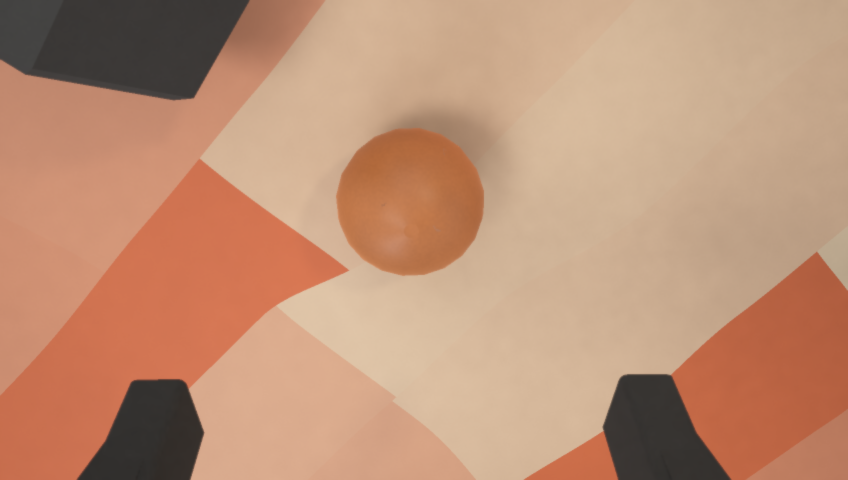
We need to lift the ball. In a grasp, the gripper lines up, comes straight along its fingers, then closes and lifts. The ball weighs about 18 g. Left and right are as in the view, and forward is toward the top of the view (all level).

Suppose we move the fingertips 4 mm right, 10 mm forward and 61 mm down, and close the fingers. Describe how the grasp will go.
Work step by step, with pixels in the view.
Open fingertips: [279, 223] and [555, 223]
Their height above the table: 22 mm
Way in: clear.
The fingers overlap it by 16 mm from their tips.
Width at the pads: 37 mm
Once gripped, the pads press on it about 10° from head-on.
Weight: about 18 g
Center of mass: [410, 202]
The pads can hold that.
Answer: It's held firmly, and lifts cleanly.
